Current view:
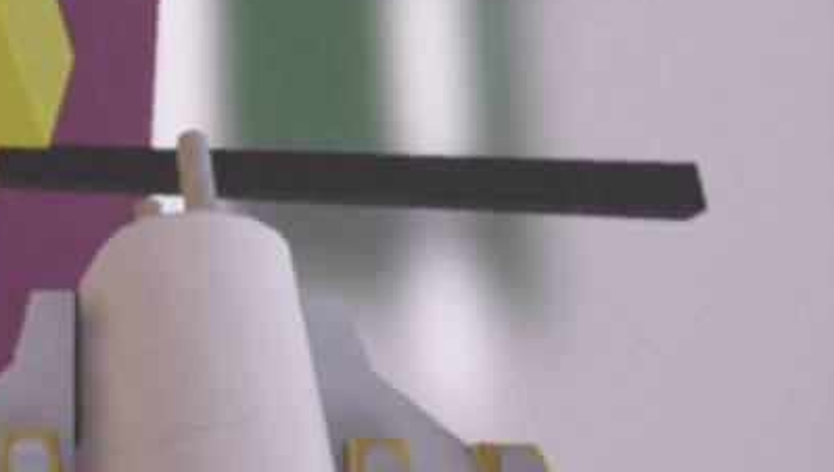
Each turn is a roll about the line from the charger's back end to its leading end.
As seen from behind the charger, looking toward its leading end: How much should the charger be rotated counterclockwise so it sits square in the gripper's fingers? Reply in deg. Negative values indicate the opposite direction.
14

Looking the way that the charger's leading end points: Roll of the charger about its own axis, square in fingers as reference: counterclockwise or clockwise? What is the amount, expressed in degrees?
clockwise, 14 deg

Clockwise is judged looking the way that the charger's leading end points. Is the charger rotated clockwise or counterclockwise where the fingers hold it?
clockwise
